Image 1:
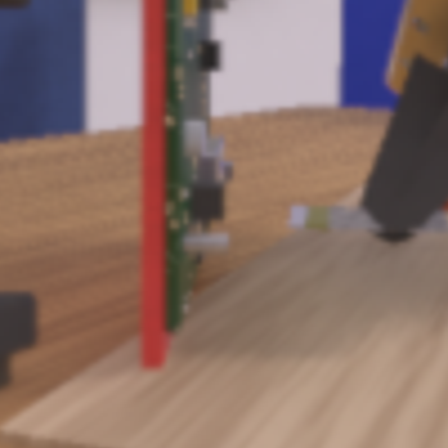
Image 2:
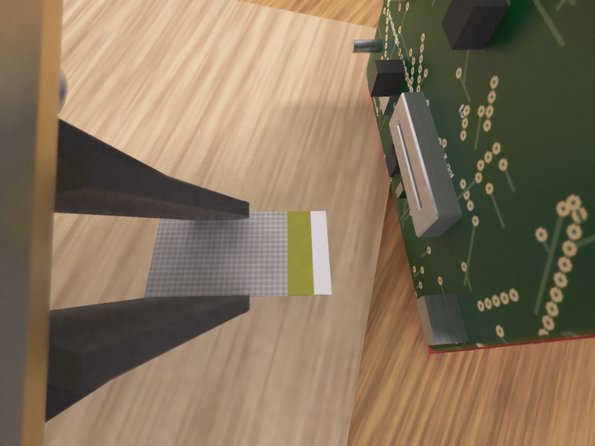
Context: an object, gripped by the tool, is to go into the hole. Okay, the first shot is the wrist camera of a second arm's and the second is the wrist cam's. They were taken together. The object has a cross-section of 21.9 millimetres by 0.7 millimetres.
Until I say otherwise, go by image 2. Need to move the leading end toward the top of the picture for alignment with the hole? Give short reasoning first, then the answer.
Leading end at (328, 250), hole at (408, 162)
Gap along the axis ≈ 17.9 mm
Pushed straight in, it lands at (399, 245)
Its miss has a component of 82.2 px toward the bottom of the picture
Scale that way ≈ 4.24 px/mm
Offset = 82.2 / 4.24 = 19.4 mm
Answer: yes

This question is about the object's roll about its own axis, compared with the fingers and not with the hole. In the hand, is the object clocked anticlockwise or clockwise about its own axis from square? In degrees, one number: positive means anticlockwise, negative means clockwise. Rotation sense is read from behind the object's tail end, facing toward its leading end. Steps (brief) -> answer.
Across its leading end, its midline runs from (325, 212) to (331, 293)
Square in the fingers, that would run from (327, 207) to (329, 294)
So it's rolled about 23° anticlockwise
Answer: +23

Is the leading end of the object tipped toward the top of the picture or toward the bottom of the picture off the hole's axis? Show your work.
Leading end at (328, 250)
30 mm back along its center line: (204, 252)
If it were straight, that would be at (204, 258)
The difference has a component of 5.6 px toward the top of the picture
At about 4.15 px/mm, that's 5.6 / 4.15 = 1.3 mm
Its tail end leans asin(1.3 / 30) = 2° that way, so its leading end points toward the bottom of the picture
Answer: down

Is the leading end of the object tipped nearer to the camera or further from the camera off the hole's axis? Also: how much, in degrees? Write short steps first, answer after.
If it were straight, the object would be seen about 82° from end-on
It's seen about 83° from end-on
Its tail end leans 83 - 82 = 1° further from the camera, so its leading end points nearer to the camera
Answer: nearer, 1°

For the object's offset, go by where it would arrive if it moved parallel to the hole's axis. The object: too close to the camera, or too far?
Too far

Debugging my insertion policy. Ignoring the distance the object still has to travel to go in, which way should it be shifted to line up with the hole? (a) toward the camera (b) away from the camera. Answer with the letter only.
a
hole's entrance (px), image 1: (221, 165)
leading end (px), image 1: (290, 216)
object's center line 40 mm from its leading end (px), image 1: (440, 221)
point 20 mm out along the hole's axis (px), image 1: (301, 167)
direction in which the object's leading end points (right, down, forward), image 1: [-1.00, -0.03, 0.01]
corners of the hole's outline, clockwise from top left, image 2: (399, 121), (421, 206), (419, 209), (397, 125)
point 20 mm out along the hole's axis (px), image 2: (319, 167)
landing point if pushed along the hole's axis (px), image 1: (223, 215)

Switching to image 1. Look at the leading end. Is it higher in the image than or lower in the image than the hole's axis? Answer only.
lower
